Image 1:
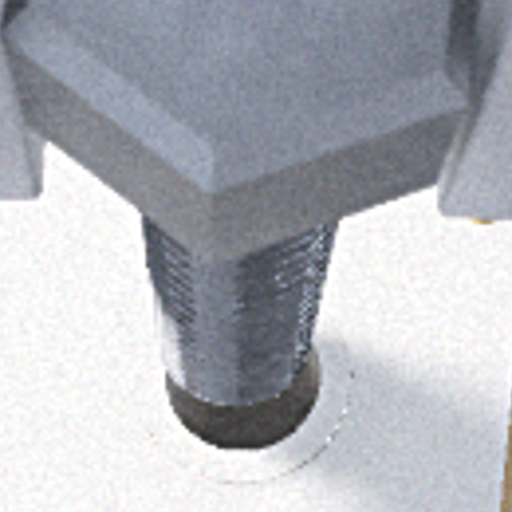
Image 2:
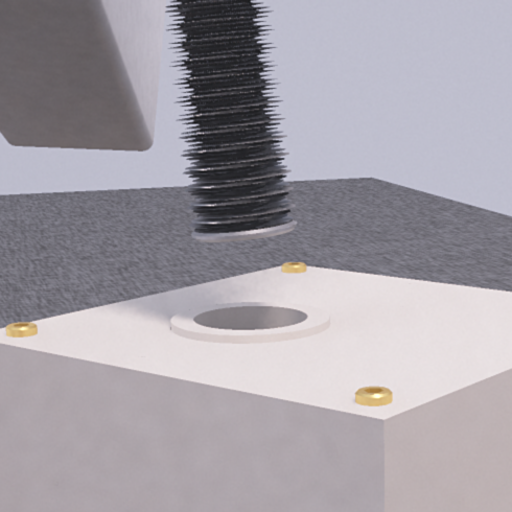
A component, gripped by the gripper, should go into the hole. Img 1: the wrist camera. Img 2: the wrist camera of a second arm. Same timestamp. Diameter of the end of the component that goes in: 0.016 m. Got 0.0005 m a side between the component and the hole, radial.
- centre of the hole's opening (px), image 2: (250, 317)
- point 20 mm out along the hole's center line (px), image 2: (247, 184)
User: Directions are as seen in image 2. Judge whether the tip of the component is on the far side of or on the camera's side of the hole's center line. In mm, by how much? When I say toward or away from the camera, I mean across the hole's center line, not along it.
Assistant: 0.8 mm to the camera's side
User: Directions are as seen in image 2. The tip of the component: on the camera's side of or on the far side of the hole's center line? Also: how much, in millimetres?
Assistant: 0.8 mm to the camera's side
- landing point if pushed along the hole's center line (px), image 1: (243, 366)
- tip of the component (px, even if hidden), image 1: (234, 333)
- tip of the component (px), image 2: (244, 233)
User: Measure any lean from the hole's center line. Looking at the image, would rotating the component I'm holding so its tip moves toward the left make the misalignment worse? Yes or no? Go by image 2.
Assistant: No
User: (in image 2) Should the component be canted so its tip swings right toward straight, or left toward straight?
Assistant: Left
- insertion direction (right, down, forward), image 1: [0.05, 0.26, 0.96]
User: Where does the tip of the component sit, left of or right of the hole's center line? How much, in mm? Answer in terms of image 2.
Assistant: 0.6 mm left
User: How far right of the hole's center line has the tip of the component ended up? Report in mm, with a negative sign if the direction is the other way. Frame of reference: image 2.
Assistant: -0.6
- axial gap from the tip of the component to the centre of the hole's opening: 12.8 mm
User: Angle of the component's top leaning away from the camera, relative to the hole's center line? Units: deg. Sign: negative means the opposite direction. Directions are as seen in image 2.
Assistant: 1.3
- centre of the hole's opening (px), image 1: (242, 374)
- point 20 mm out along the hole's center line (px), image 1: (228, 323)
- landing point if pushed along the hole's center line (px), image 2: (246, 318)
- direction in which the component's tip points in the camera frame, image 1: [-0.04, 0.29, 0.96]
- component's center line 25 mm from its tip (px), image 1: (238, 242)
